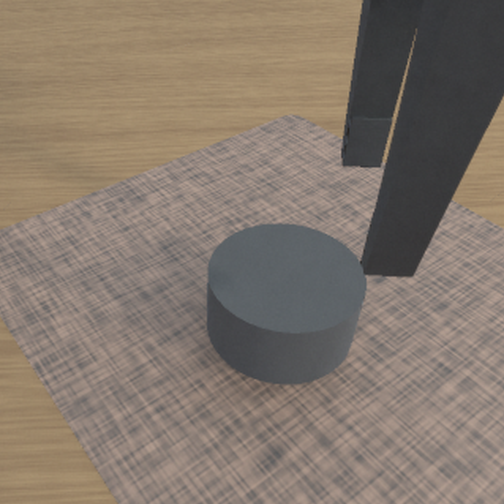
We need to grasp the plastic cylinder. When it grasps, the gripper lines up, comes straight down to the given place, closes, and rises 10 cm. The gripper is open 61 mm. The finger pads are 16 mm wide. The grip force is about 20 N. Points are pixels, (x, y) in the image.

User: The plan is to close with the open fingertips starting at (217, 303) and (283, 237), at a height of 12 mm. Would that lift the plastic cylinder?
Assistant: No
